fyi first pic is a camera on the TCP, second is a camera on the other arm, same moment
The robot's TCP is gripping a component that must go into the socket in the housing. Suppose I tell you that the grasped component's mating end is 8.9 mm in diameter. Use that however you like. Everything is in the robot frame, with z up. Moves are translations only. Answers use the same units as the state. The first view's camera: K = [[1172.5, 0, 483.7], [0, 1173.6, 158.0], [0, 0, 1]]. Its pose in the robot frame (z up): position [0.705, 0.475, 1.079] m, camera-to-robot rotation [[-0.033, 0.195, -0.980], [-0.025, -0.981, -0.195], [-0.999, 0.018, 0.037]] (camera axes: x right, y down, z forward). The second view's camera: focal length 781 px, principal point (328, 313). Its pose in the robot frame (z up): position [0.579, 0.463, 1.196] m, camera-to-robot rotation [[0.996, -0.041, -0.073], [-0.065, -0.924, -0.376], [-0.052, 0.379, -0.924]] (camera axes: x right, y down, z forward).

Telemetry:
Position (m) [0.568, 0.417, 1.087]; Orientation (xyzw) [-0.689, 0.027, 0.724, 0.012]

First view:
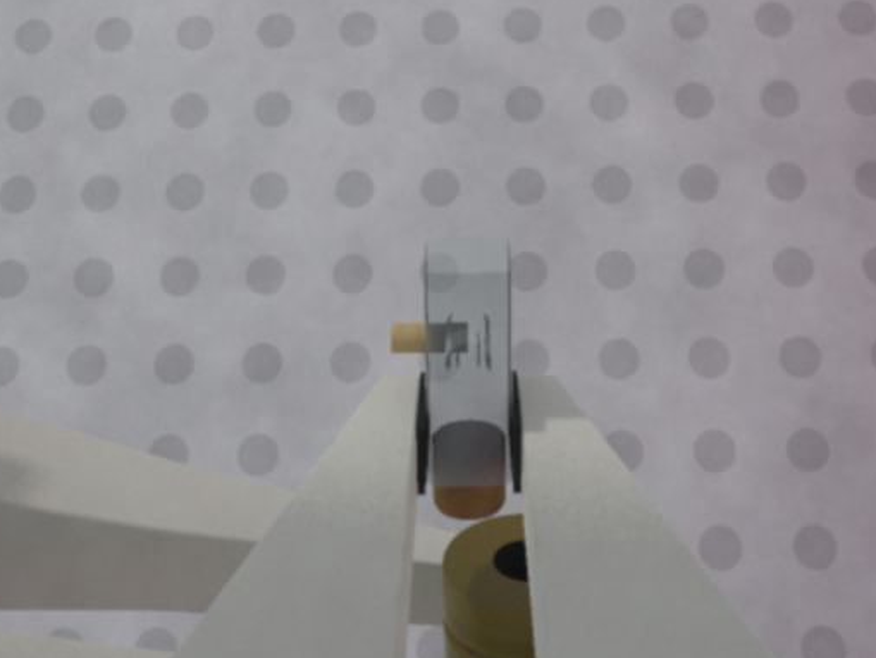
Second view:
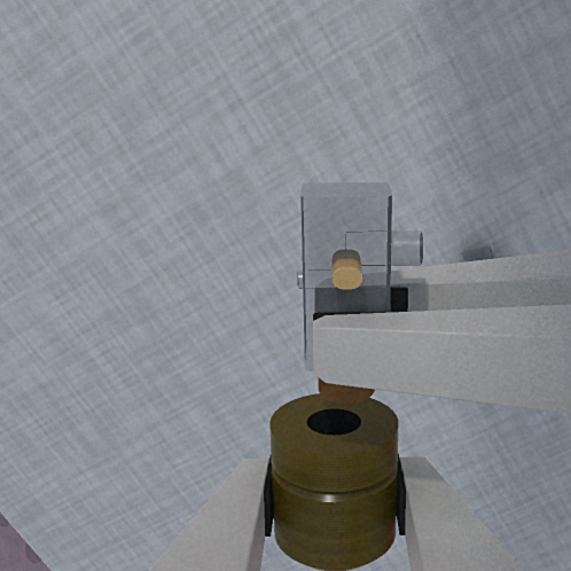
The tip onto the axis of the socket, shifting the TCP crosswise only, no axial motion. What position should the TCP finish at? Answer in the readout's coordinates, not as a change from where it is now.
[0.566, 0.417, 1.080]

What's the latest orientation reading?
[-0.689, 0.027, 0.724, 0.012]
